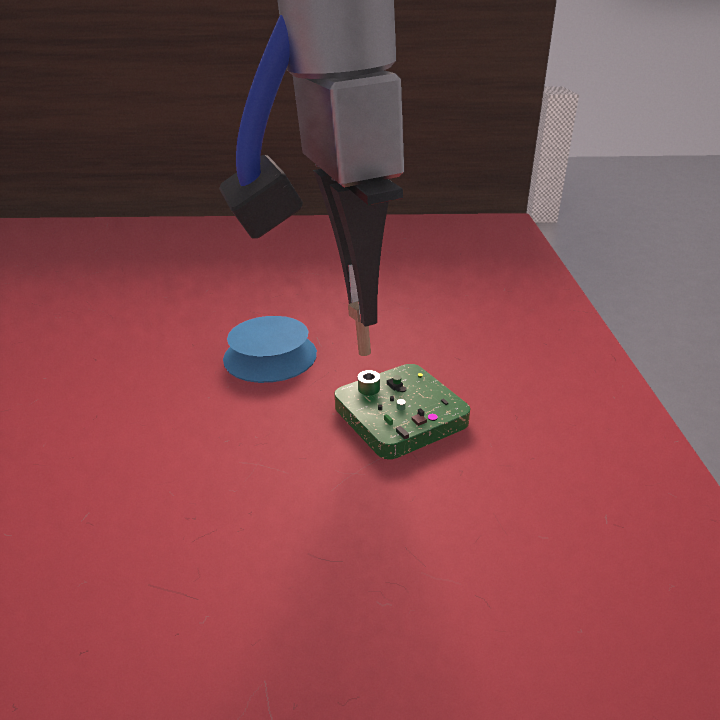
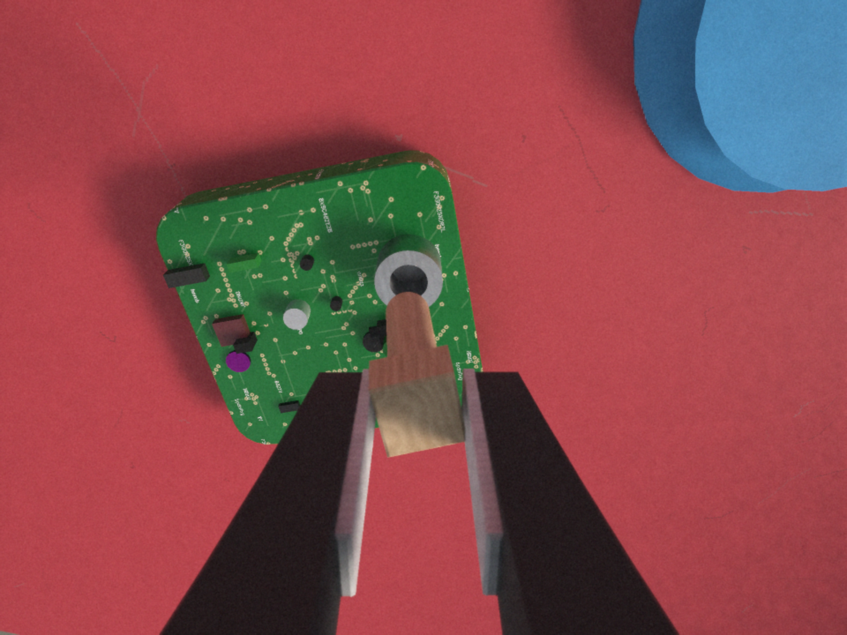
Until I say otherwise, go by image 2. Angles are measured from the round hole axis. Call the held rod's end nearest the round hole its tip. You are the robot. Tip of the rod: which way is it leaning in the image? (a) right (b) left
b

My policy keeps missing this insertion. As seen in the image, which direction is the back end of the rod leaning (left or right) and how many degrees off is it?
Right, 4 degrees

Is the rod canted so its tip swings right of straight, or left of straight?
Left

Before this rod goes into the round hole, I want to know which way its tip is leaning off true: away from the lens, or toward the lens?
Away from the lens

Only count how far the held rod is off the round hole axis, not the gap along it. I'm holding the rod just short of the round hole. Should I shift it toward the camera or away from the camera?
I should shift it away from the camera.

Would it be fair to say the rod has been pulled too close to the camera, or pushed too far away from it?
pulled
